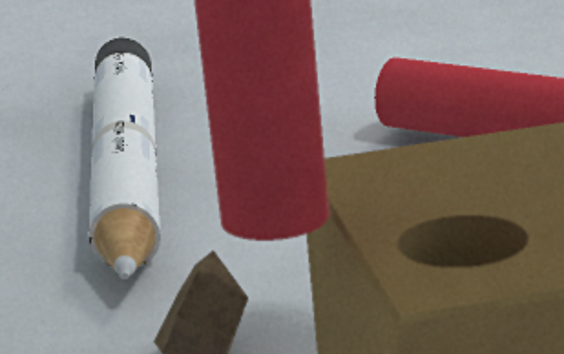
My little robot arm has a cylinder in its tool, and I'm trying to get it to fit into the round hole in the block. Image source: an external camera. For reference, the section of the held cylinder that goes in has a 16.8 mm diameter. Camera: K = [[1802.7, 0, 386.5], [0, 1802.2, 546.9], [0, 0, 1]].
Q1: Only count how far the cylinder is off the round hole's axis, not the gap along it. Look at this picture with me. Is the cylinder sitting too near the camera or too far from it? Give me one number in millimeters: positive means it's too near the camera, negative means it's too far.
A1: -7.4 mm

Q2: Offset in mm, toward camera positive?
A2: -7.4 mm
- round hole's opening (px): (462, 240)
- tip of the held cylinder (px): (275, 218)
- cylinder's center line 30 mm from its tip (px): (255, 26)
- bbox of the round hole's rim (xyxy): [397, 215, 528, 267]
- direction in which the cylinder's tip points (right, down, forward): [0.06, 0.83, 0.55]
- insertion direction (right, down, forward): [0.06, 0.84, 0.54]
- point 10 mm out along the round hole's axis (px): (460, 178)
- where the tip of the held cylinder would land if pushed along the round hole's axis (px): (276, 235)
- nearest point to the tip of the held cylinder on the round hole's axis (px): (462, 223)
